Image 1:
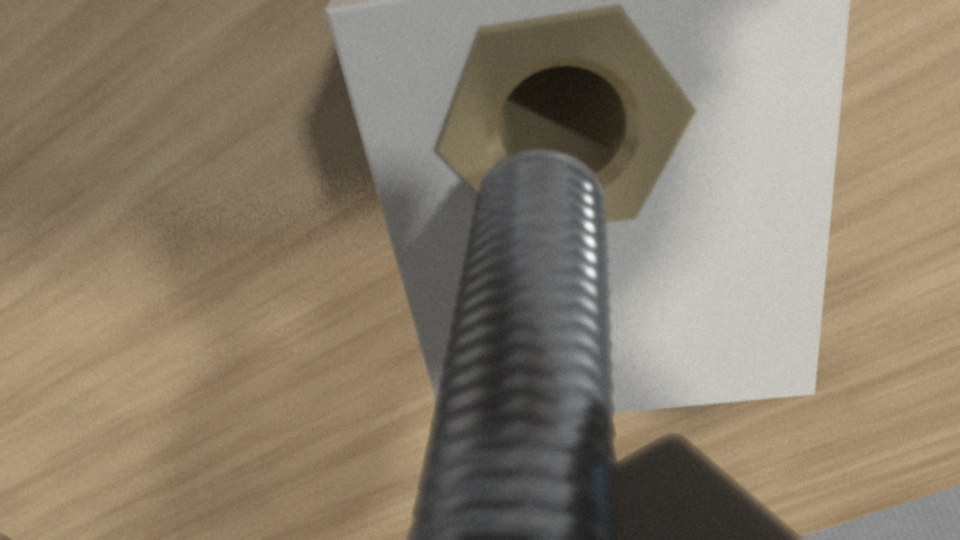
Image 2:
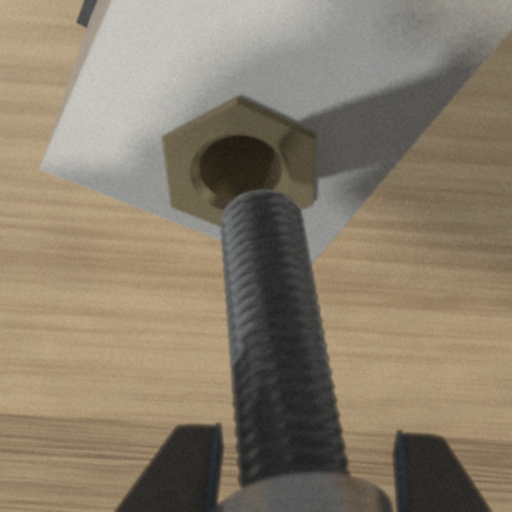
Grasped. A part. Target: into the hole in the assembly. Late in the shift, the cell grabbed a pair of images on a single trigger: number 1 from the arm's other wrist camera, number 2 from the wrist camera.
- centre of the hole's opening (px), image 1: [563, 132]
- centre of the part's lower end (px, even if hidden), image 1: [541, 203]
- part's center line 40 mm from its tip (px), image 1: [518, 471]
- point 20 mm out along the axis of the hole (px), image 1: [570, 208]
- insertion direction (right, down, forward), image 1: [0.04, -0.57, 0.82]
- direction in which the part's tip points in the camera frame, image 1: [0.11, -0.61, 0.78]
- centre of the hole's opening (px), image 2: [240, 174]
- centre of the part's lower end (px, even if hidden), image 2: [261, 219]
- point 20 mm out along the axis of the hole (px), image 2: [238, 242]
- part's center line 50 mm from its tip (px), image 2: [291, 451]
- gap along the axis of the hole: 14 mm
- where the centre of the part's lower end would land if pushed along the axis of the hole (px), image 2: [261, 173]
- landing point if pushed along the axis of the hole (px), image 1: [538, 151]

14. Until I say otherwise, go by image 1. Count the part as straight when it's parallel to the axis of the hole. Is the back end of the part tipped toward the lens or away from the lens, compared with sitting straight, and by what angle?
Away from the lens, 3°

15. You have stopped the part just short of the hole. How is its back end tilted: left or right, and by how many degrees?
Left, 4°

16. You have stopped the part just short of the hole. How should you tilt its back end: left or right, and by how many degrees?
Right, 4°

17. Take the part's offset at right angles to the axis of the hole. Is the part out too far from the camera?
Yes
